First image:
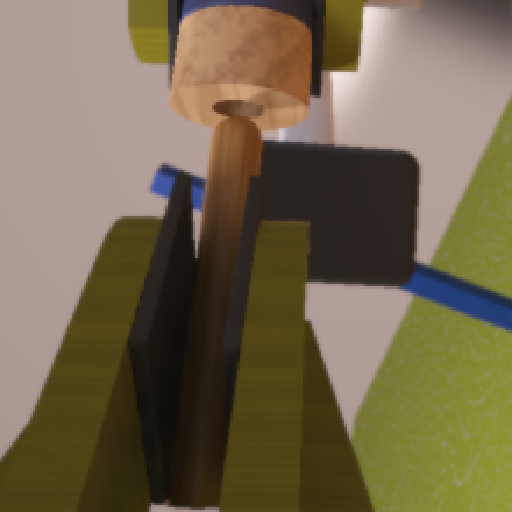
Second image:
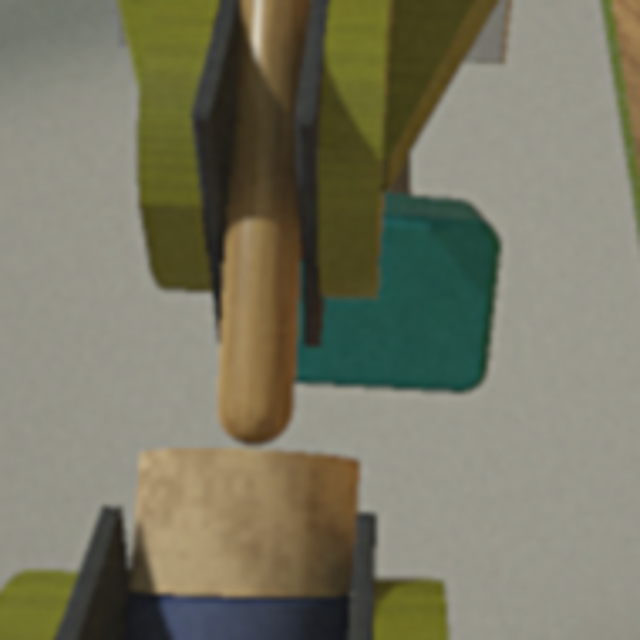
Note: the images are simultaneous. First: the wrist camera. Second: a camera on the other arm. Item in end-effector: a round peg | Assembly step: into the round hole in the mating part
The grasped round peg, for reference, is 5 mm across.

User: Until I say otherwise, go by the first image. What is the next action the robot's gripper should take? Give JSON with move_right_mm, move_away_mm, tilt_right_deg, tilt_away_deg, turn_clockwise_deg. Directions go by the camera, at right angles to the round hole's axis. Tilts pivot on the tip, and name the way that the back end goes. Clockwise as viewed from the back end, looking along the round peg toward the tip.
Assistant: {"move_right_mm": -0.1, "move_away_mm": 0.0, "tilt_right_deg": 1, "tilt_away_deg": 0, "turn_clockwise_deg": 0}
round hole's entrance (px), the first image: [239, 109]
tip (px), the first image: [239, 117]
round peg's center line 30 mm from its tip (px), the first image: [201, 461]
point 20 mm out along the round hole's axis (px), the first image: [218, 321]
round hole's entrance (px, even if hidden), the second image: [251, 458]
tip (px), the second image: [253, 445]
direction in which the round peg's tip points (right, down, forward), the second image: [-0.01, 0.98, -0.22]
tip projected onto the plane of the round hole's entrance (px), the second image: [252, 458]
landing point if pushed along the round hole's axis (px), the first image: [240, 109]
